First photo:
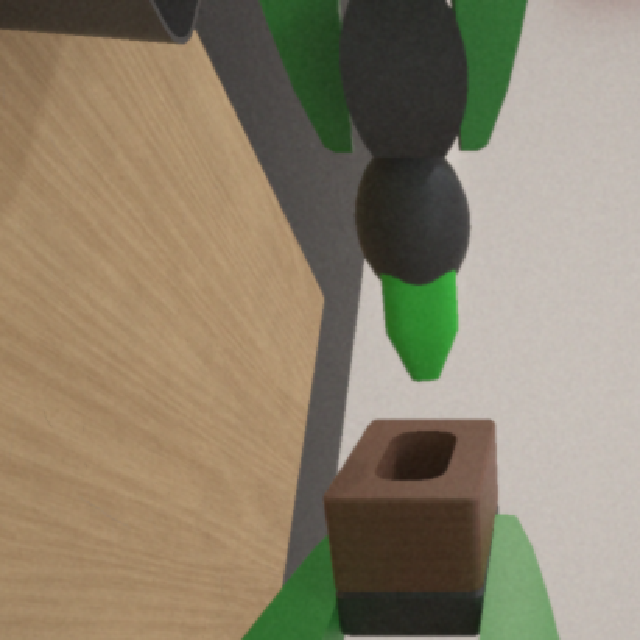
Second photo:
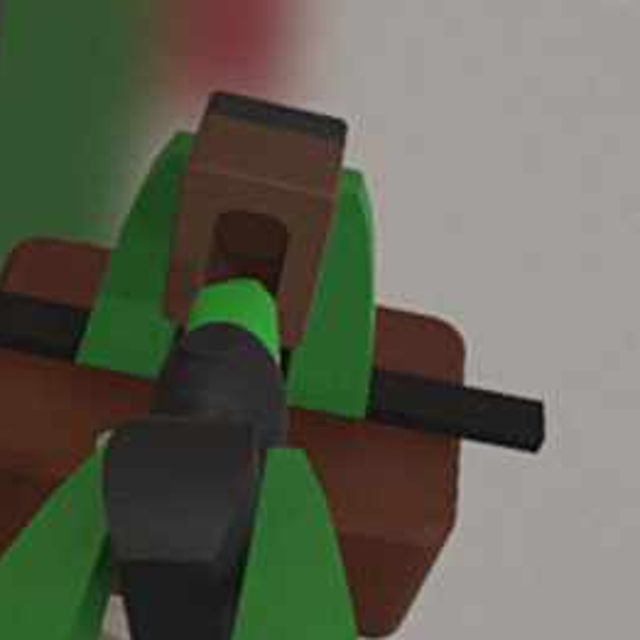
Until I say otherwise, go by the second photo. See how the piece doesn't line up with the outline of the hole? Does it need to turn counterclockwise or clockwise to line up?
clockwise
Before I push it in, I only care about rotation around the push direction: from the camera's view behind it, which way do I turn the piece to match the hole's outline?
Clockwise
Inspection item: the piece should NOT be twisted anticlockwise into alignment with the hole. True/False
True
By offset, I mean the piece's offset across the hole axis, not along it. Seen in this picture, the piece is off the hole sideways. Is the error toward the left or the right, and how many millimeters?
Toward the right, 1.3 mm
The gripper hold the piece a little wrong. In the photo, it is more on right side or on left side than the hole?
Right side
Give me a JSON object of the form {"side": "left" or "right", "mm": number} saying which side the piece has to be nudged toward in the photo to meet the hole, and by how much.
{"side": "left", "mm": 1.3}
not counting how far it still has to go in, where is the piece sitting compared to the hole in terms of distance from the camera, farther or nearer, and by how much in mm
nearer, 2.6 mm
